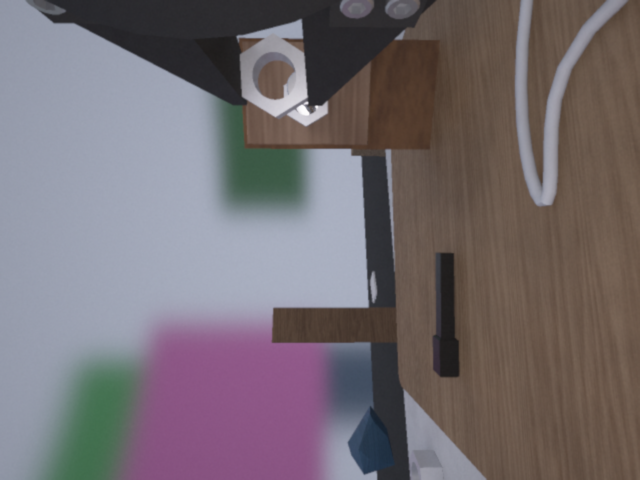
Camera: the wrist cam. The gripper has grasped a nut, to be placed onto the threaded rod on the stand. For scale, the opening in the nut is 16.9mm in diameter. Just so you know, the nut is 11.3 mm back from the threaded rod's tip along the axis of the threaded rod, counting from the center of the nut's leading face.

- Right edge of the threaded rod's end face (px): (319, 87)
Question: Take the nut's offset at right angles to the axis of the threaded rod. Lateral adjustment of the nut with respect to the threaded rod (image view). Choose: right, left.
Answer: Right
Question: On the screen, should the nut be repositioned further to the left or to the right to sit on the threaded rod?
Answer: It should be repositioned further to the right.
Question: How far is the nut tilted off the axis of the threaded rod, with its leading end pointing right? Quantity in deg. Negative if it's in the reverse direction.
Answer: 0
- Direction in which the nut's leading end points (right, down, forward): [-0.02, -0.28, 0.96]
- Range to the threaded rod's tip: 16.9 cm
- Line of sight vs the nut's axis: 11°
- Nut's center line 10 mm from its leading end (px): (275, 78)
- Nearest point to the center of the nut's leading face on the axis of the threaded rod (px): (302, 83)
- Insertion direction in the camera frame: [-0.02, -0.28, 0.96]
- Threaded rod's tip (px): (303, 87)
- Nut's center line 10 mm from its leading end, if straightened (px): (275, 78)
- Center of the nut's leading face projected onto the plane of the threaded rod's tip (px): (280, 86)
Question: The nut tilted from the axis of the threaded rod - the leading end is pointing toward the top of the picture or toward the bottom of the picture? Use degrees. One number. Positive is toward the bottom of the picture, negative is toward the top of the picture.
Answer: 0
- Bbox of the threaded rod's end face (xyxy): [287, 70, 319, 104]
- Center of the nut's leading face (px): (277, 82)
